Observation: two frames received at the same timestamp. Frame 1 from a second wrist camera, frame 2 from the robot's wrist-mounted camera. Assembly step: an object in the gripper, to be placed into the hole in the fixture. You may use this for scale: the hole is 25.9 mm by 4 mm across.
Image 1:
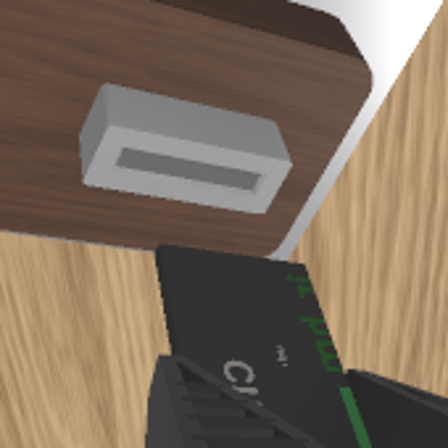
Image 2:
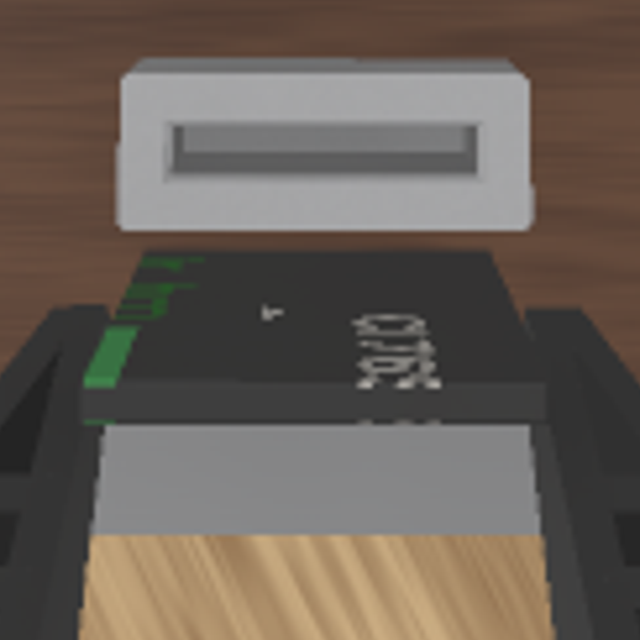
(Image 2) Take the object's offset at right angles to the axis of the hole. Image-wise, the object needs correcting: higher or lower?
Higher
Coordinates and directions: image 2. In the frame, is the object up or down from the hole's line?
It's down from the line in the frame.
